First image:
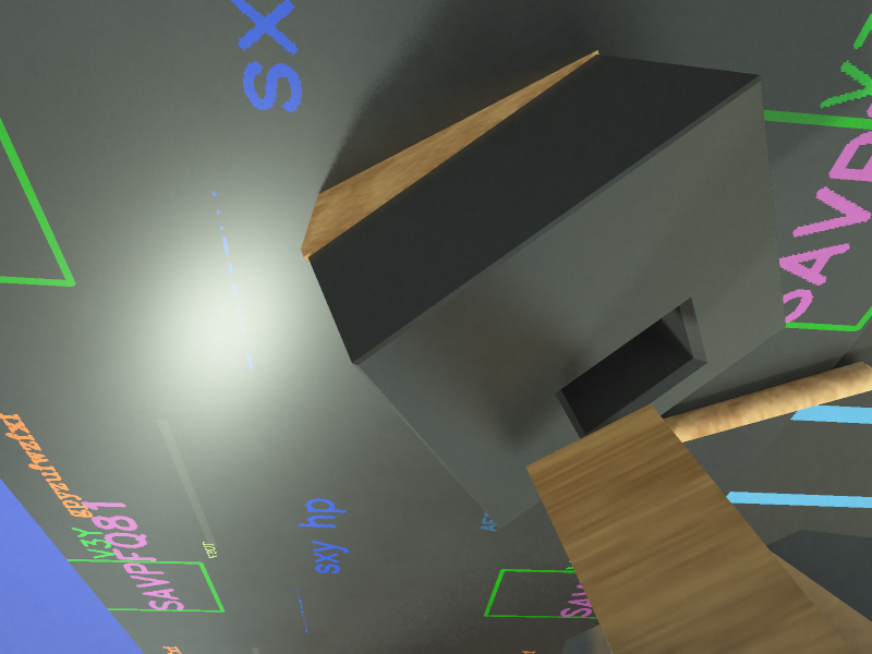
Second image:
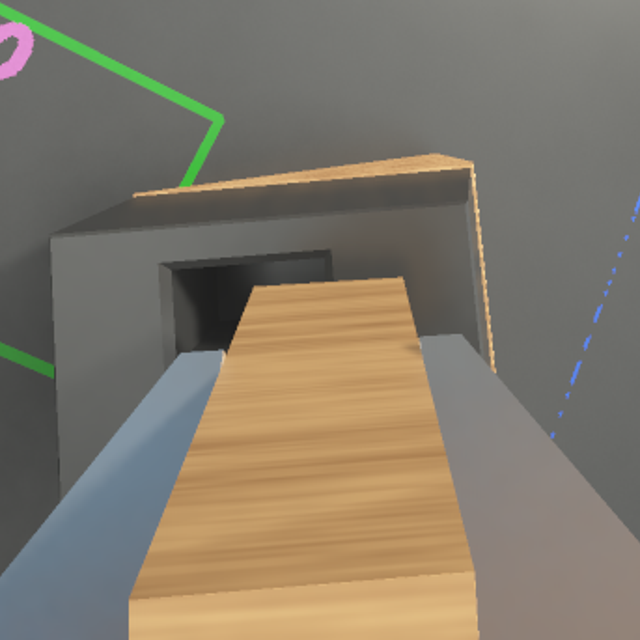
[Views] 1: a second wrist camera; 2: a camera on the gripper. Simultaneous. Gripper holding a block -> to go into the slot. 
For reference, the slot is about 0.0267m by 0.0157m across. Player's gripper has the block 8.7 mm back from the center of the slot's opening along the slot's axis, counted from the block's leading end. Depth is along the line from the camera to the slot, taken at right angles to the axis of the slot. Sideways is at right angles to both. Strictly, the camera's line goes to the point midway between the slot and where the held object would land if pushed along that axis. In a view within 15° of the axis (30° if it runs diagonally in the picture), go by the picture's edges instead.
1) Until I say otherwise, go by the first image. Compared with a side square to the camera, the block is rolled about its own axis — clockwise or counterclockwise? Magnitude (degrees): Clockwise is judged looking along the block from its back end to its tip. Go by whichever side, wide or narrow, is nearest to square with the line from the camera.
clockwise, 5°
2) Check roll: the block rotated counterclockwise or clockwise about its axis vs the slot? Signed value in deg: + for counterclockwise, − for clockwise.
-3
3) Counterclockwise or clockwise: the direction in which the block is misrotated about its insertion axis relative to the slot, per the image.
clockwise
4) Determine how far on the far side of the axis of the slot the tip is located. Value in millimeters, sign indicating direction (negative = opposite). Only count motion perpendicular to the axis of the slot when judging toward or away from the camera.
-3
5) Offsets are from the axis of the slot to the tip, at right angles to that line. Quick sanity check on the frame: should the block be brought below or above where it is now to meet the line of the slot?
Above
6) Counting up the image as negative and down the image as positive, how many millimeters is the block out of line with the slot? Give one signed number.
+15 mm
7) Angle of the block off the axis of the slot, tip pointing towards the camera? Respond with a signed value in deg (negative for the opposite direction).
-2
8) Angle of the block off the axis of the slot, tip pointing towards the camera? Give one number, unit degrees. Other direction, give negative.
-2
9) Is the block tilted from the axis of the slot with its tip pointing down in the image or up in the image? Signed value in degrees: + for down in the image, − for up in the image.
-8
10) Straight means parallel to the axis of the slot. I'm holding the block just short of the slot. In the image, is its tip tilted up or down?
Up
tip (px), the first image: [596, 455]
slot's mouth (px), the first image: [635, 377]
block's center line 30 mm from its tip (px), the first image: [701, 624]
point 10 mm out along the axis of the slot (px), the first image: [672, 408]
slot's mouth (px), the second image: [247, 314]
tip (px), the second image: [330, 323]
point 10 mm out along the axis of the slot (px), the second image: [231, 333]
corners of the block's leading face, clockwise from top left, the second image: [253, 286], [402, 277], [406, 360], [256, 370]
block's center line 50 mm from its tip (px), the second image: [321, 466]
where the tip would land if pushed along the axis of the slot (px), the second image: [338, 307]
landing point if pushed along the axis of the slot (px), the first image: [569, 424]
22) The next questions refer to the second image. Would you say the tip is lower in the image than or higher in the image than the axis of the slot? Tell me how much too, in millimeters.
higher, 2 mm
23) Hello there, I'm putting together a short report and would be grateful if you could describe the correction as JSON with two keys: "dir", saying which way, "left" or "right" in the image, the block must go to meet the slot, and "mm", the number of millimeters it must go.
{"dir": "left", "mm": 15}
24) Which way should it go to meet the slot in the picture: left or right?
Left
